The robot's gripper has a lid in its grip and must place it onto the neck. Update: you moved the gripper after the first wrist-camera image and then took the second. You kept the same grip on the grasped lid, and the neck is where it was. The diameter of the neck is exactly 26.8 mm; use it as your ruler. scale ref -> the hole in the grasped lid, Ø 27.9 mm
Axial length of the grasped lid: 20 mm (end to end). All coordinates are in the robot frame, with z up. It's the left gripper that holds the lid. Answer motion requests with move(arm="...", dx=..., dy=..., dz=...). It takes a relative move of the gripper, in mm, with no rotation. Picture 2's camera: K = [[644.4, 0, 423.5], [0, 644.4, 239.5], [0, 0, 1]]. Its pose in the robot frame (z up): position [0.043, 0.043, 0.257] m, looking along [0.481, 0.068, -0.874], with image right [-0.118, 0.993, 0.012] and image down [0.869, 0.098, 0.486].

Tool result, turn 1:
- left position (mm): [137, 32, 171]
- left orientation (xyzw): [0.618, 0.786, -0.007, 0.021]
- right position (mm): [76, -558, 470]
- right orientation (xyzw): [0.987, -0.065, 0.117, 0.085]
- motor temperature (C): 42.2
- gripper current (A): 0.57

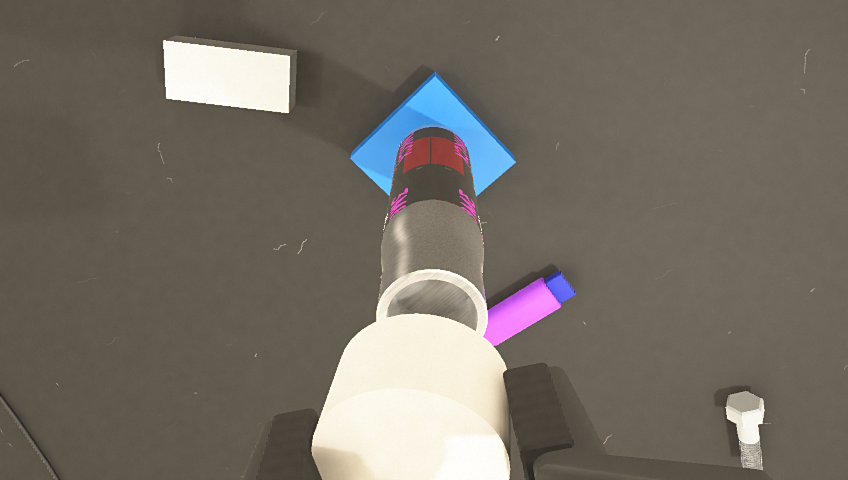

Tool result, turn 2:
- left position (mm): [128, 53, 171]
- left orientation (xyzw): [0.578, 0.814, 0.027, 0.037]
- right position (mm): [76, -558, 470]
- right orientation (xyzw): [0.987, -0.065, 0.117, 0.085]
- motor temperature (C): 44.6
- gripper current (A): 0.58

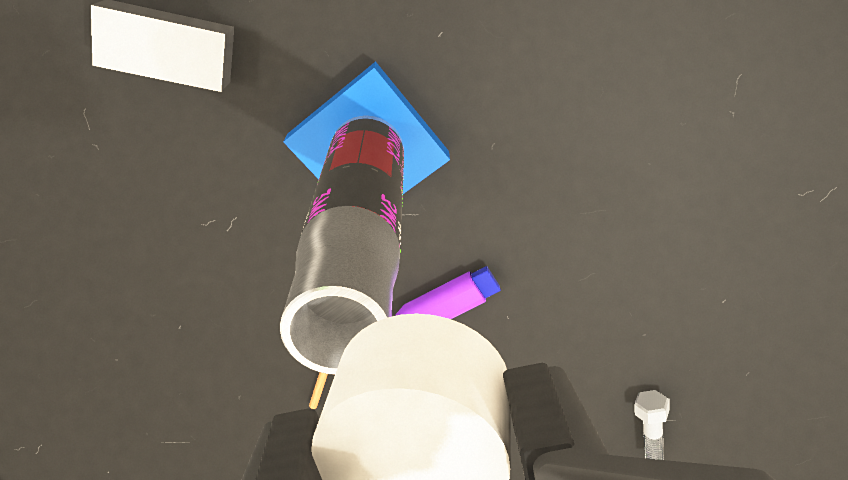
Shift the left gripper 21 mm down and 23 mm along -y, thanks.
move(arm="left", dx=0, dy=-23, dz=-21)

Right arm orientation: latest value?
[0.987, -0.065, 0.117, 0.085]

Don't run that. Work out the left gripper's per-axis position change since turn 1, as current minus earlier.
[-9, 21, 0]
